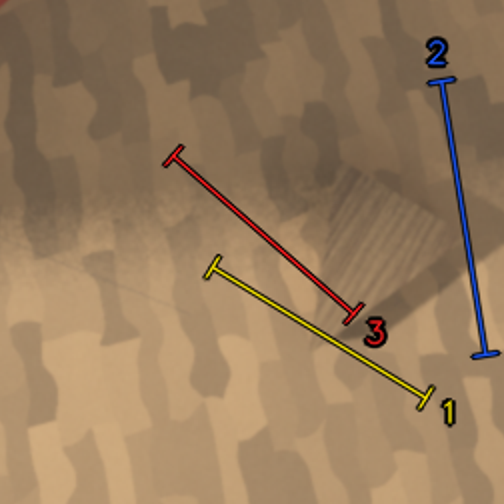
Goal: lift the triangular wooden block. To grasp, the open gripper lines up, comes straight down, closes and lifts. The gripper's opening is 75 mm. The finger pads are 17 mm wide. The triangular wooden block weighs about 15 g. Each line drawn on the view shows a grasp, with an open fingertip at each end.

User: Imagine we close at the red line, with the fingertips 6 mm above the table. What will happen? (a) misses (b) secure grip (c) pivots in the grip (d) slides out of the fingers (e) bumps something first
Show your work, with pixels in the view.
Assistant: Open fingertips: [173, 156] and [353, 313]
Way in: a finger hits the triangular wooden block at [375, 294].
Answer: e
